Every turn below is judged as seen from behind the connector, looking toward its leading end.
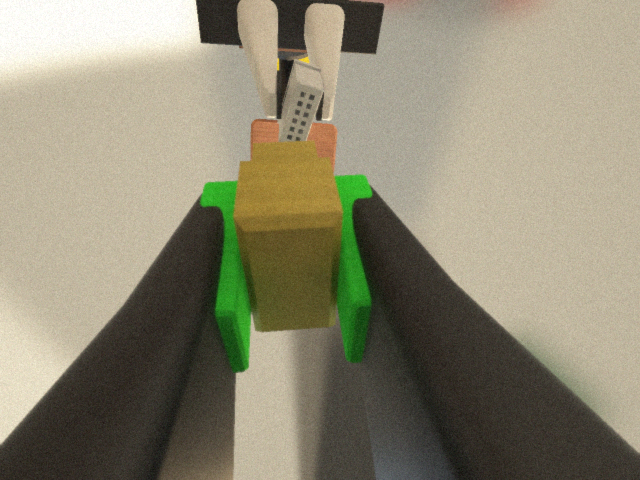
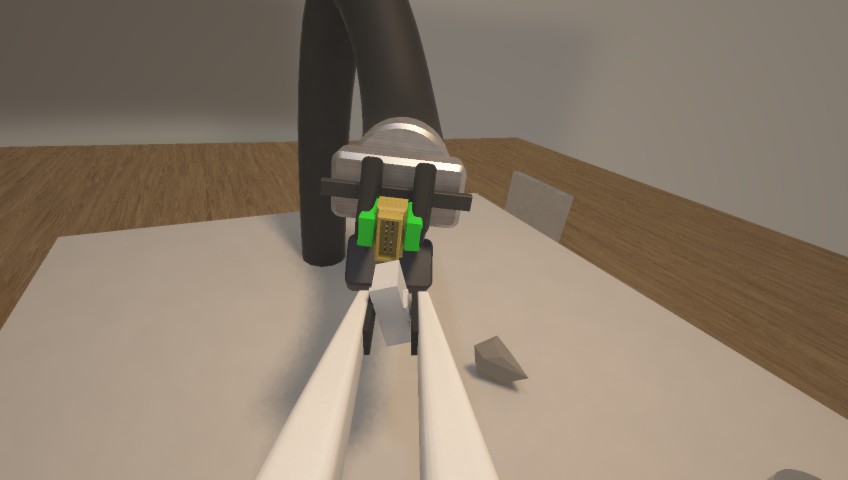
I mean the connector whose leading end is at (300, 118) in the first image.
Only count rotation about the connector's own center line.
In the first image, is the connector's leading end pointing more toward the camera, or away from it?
Toward

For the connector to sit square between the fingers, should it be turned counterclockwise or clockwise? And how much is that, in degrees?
14.5 degrees clockwise
